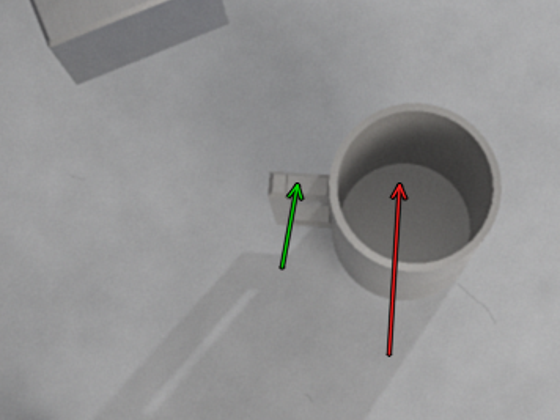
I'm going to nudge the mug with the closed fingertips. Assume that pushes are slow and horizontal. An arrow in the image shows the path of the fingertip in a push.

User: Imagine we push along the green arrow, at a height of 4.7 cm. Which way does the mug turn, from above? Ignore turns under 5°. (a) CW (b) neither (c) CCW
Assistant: a
